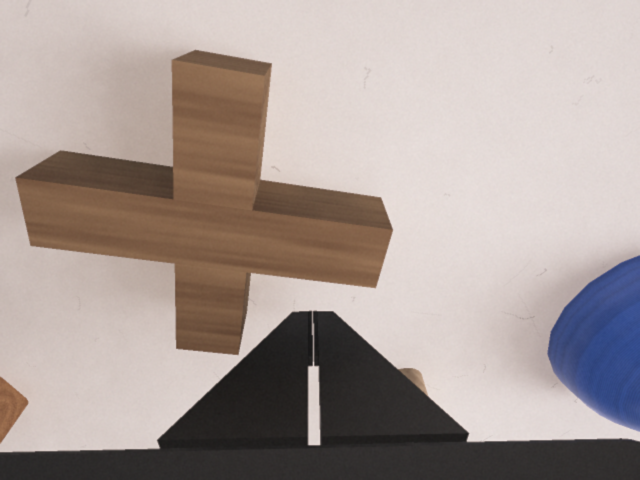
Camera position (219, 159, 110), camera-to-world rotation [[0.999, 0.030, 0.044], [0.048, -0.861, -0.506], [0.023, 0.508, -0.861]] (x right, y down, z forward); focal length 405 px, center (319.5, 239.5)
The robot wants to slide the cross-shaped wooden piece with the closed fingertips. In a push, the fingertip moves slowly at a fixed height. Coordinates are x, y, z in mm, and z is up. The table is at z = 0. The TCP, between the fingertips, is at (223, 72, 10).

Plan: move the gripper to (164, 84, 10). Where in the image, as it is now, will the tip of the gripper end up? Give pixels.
(119, 280)

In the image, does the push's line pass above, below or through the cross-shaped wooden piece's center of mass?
Below it

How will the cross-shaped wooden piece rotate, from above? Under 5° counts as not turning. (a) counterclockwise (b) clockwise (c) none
b
